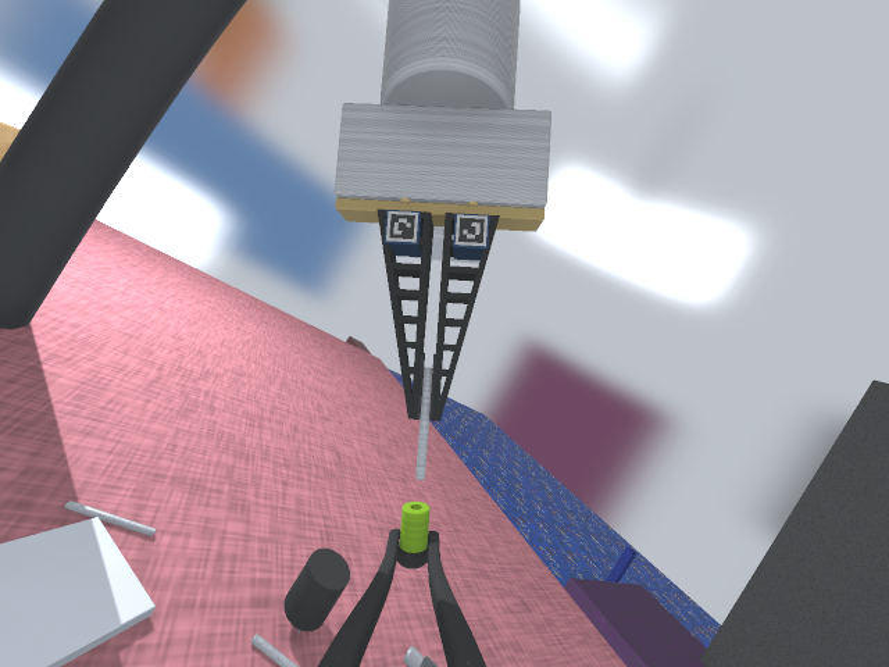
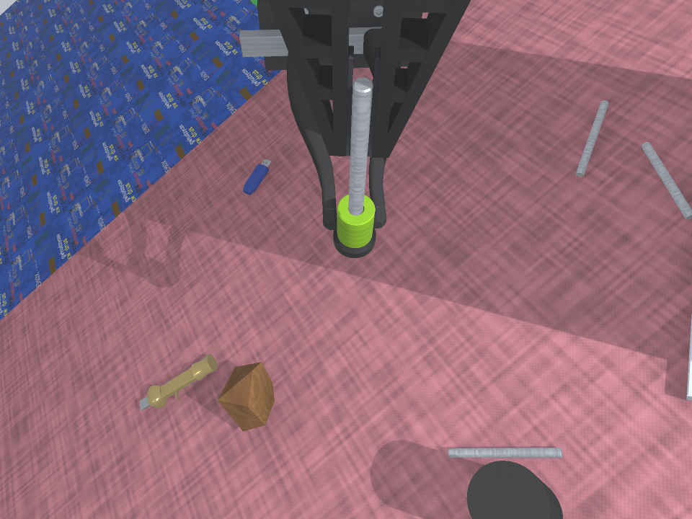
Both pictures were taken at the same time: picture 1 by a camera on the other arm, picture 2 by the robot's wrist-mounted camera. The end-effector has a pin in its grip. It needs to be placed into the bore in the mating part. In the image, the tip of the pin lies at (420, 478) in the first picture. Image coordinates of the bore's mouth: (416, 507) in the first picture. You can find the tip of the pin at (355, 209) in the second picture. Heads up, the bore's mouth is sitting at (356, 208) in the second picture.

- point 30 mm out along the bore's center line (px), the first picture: (421, 442)
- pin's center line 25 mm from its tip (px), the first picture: (424, 427)
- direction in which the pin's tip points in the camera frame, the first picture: [-0.07, 0.99, -0.10]
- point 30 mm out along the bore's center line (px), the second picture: (359, 154)
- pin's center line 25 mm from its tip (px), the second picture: (358, 163)
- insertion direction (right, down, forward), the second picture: [-0.01, 0.44, 0.90]
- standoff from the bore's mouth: 10.6 mm
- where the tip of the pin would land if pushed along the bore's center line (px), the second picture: (354, 226)
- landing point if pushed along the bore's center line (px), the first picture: (418, 500)
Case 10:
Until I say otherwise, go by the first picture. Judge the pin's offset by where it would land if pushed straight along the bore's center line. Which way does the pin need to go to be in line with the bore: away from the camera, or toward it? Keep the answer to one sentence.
It needs to go toward the camera.
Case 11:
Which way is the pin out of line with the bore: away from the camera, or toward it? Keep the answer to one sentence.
It is out of line away from the camera.
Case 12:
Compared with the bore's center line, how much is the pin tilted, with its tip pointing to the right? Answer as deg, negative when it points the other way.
0
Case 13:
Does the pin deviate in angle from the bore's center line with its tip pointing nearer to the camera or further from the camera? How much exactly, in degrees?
0 deg
